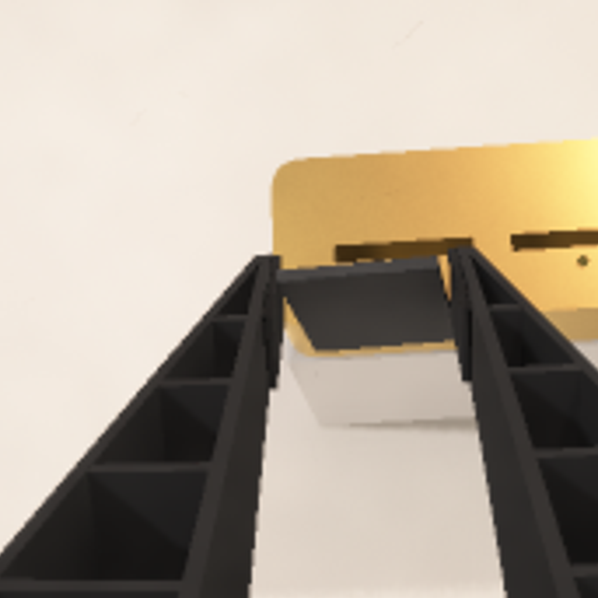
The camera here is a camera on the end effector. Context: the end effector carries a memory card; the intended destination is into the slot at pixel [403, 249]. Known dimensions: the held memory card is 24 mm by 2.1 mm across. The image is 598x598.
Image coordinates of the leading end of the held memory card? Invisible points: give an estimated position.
(385, 341)
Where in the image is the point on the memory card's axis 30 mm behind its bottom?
(358, 274)
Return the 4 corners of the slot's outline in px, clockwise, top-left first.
(333, 245), (472, 236), (474, 253), (334, 262)
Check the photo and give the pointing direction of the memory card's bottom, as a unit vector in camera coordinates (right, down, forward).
[0.20, 0.40, 0.90]
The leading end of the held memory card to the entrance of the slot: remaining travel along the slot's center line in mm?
9 mm
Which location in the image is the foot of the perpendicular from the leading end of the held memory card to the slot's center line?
(401, 232)
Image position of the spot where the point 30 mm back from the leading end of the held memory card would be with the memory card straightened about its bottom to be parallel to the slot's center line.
(373, 284)
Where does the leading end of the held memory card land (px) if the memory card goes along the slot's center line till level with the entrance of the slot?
(388, 354)
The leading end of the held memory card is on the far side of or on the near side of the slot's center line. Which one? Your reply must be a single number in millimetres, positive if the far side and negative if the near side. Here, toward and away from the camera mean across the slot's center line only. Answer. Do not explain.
-19
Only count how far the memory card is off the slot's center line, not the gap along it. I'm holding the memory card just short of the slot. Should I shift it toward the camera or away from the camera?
I should shift it away from the camera.
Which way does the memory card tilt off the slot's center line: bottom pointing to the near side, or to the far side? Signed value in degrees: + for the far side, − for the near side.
-4
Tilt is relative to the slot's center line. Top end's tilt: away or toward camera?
away
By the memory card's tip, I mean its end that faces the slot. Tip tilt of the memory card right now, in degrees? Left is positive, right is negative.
-4°
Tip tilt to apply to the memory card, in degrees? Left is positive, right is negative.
+4°
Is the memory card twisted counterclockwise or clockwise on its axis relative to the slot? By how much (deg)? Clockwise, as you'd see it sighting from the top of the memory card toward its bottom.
0 degrees
